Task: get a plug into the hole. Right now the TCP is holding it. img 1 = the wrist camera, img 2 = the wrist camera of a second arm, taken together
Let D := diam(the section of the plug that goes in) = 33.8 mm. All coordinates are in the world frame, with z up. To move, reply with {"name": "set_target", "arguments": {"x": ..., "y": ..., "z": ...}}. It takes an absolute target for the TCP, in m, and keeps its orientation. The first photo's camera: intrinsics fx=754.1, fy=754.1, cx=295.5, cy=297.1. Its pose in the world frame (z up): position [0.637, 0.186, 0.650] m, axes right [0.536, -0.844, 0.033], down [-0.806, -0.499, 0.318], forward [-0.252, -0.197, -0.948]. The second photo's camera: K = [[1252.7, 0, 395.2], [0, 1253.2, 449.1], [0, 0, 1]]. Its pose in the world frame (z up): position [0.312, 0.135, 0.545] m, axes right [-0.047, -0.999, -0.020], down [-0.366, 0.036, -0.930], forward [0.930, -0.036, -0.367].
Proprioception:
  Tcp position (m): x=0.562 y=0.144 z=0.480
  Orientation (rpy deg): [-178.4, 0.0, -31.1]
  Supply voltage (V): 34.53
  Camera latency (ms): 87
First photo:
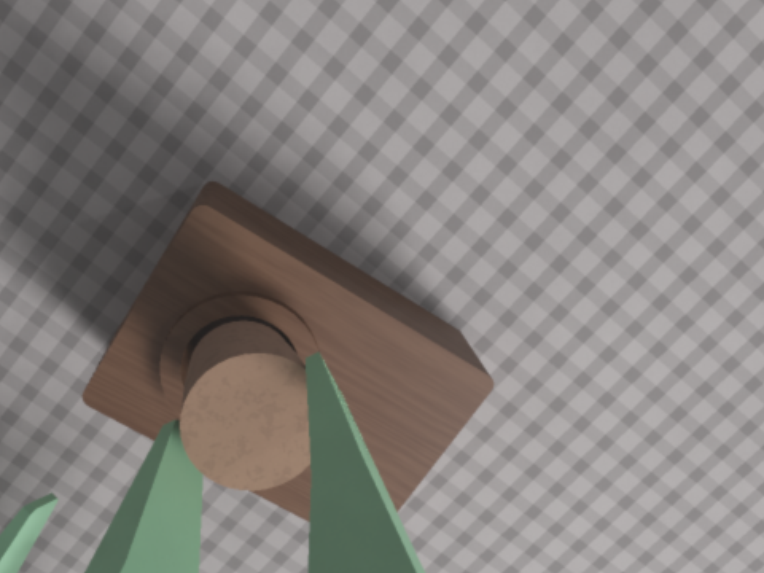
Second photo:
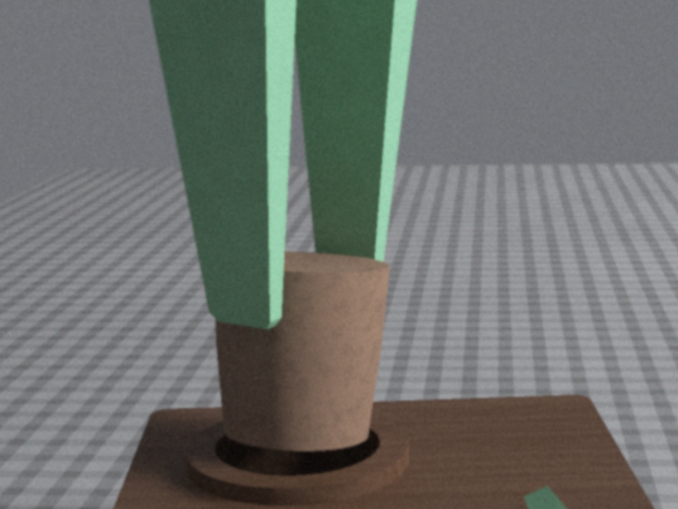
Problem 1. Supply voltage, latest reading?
34.53 V
